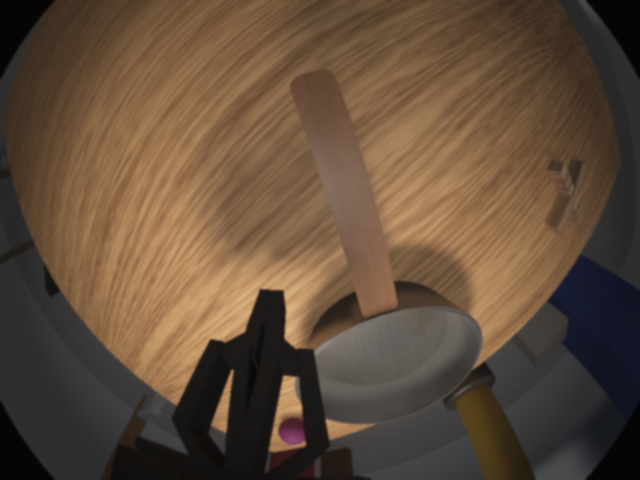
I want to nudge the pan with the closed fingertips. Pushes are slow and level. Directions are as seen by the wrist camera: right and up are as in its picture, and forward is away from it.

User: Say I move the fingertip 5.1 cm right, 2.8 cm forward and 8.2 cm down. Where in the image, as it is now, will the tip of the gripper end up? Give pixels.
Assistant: (347, 382)

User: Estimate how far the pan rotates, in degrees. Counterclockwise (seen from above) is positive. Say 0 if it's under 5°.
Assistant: 30

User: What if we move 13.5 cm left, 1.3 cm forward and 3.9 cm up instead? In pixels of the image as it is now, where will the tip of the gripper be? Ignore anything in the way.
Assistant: (129, 237)

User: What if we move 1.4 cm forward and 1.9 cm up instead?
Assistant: (277, 266)

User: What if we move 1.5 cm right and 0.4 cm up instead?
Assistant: (297, 294)

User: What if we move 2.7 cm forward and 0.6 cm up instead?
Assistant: (280, 282)

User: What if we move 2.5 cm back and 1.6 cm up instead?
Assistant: (262, 282)

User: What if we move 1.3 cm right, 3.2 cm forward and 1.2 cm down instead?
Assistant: (299, 305)
